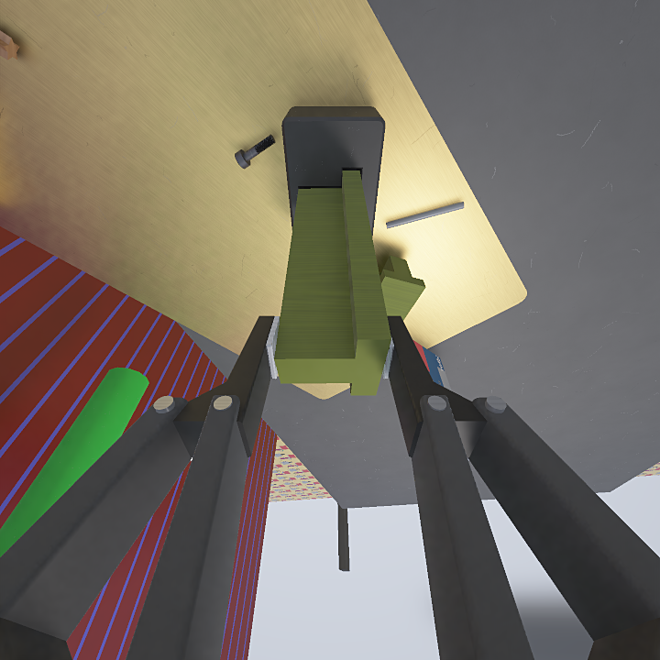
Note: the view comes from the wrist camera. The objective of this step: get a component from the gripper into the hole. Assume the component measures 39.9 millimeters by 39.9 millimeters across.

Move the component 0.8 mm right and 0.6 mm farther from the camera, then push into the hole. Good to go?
Not yet. Swing the component's tail end 5° closer to the camera, pivoting on its leading end. Then make that move, and slide it straight in.
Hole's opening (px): [329, 201]
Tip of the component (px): [328, 201]
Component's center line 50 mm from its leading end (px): [328, 243]
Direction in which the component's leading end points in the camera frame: [-0.01, -0.77, 0.64]
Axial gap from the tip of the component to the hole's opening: 1.9 mm
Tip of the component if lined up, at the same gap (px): [329, 202]
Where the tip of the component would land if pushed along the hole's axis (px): [328, 200]
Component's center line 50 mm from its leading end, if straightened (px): [328, 236]
